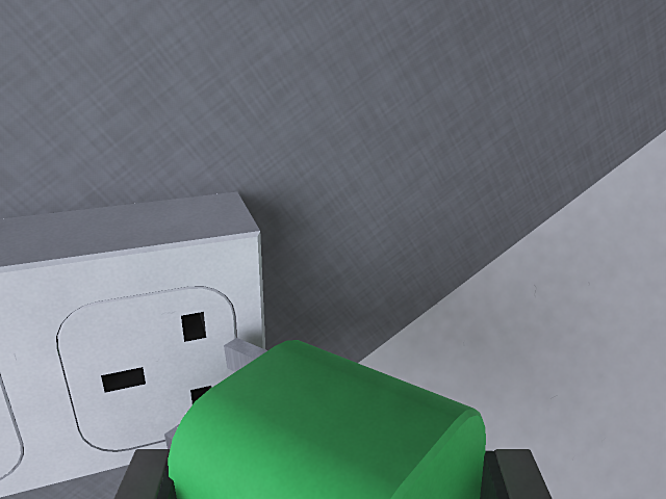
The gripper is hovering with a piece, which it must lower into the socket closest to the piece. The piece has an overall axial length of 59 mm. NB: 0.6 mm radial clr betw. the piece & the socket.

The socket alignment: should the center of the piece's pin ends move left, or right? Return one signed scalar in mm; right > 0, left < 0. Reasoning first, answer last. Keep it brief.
Tip at (205, 412), socket at (157, 372)
Gap along the axis ≈ 10.1 mm
Pushed straight in, it lands at (199, 383)
Its miss has a component of 38.9 px right
Scale that way ≈ 4.36 px/mm
Offset = 38.9 / 4.36 = 8.9 mm
Answer: -8.9
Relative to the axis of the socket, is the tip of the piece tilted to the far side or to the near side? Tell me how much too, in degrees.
Far side, 7 deg
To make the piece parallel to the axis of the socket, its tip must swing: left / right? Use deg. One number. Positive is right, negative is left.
31
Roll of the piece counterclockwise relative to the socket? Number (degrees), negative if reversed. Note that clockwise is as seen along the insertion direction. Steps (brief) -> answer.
Across its tip, its midline runs from (164, 440) to (242, 386)
Matched to the socket, that would run from (164, 440) to (242, 387)
So it's rolled about 1° counterclockwise
Answer: 1
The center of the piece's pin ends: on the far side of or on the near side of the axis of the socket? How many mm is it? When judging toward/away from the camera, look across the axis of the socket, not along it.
Far side, 6.4 mm
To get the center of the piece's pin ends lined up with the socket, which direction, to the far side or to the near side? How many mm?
Near side, 6.4 mm
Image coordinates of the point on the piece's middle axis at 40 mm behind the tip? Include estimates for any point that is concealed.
(343, 489)
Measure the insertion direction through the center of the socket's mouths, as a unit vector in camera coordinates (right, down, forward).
[-0.35, -0.44, 0.83]
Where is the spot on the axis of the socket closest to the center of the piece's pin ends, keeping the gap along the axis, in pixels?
(161, 401)
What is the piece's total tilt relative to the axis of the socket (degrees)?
32 deg
